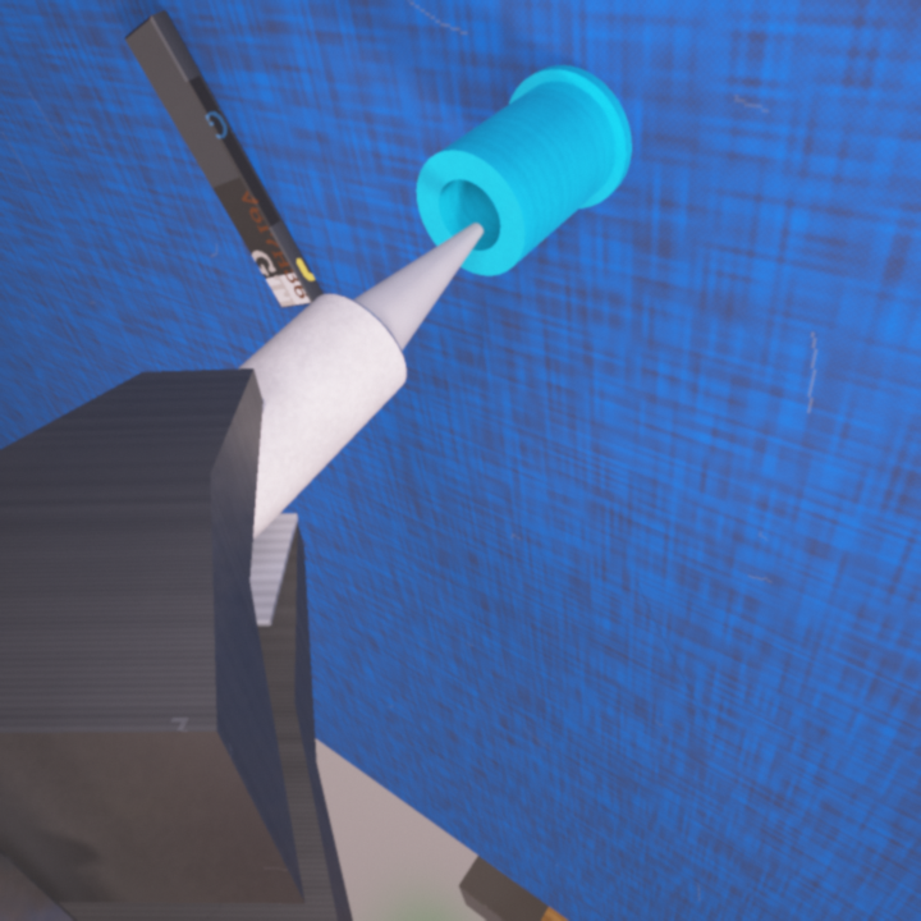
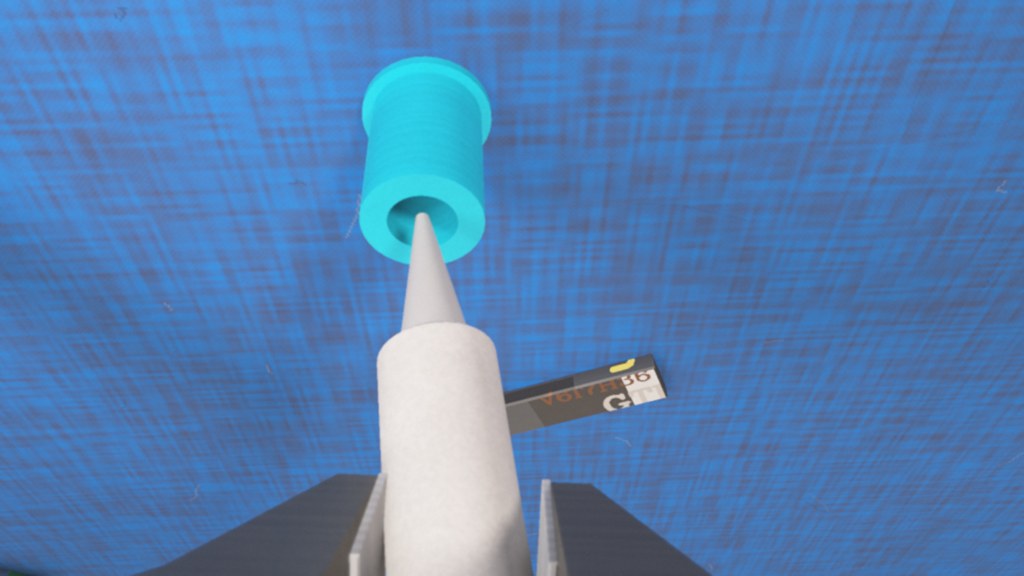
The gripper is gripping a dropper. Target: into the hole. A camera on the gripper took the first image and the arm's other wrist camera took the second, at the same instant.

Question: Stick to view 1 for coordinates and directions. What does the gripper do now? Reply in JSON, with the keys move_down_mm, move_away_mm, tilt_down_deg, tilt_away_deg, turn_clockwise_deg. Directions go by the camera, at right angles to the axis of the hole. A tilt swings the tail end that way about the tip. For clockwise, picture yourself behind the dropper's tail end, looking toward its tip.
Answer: {"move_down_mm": -2.6, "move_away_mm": 2.6, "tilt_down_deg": -4, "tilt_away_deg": -4, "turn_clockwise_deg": 0}
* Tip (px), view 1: (477, 229)
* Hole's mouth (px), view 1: (469, 216)
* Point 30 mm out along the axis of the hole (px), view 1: (353, 305)
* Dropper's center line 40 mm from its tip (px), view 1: (320, 381)
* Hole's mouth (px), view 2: (422, 222)
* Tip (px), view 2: (422, 217)
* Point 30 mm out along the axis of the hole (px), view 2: (416, 354)
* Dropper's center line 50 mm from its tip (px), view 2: (448, 471)
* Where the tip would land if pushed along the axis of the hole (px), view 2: (422, 207)
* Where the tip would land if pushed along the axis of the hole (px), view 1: (486, 221)
